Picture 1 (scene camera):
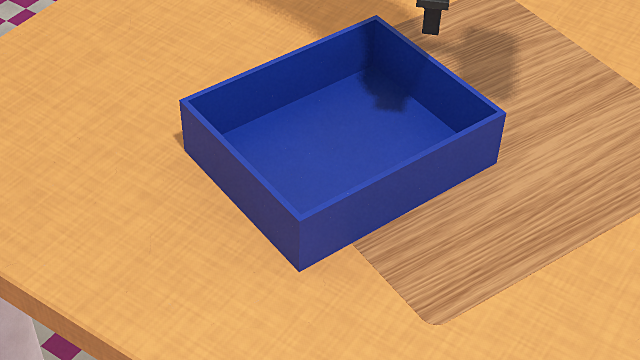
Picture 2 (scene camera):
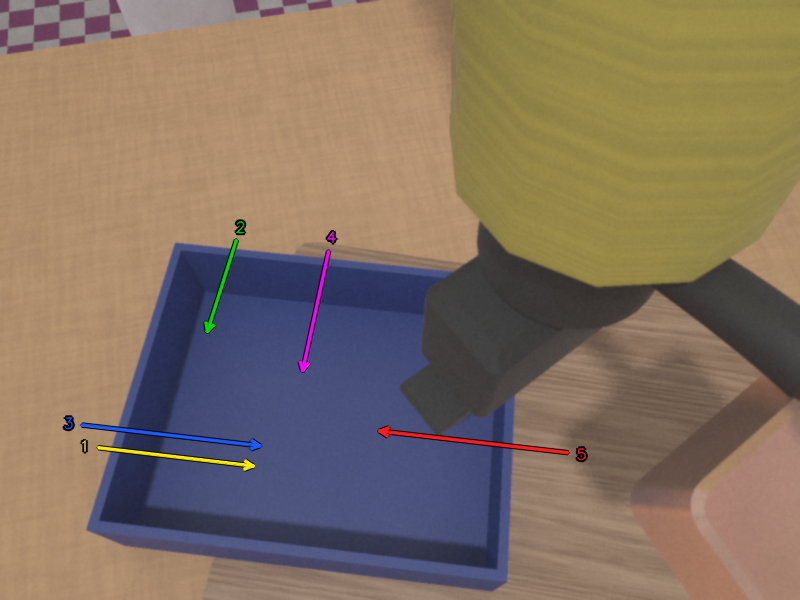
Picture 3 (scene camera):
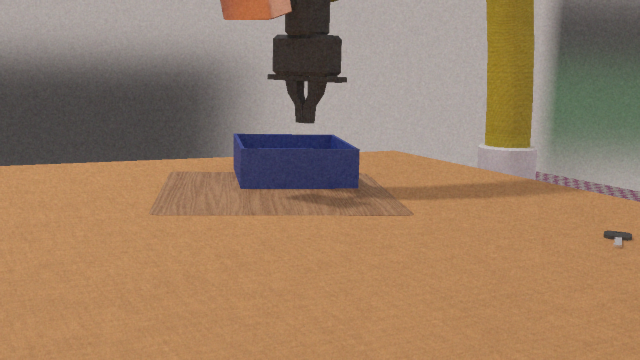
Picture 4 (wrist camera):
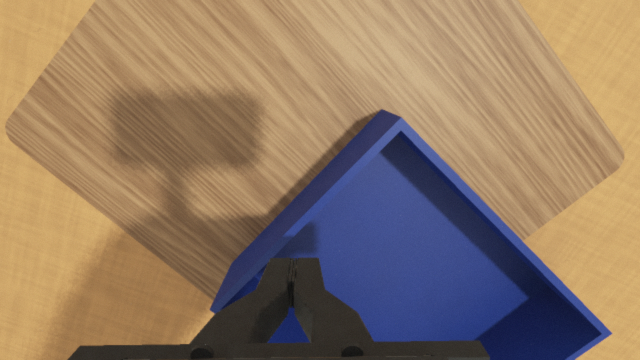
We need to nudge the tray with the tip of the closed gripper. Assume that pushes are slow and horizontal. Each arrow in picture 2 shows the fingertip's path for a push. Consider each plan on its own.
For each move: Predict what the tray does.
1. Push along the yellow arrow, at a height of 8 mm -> It slides, and turns counterclockwise by about 10° (seen from above).
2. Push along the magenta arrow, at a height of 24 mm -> It slides, and turns counterclockwise by about 15° (seen from above).
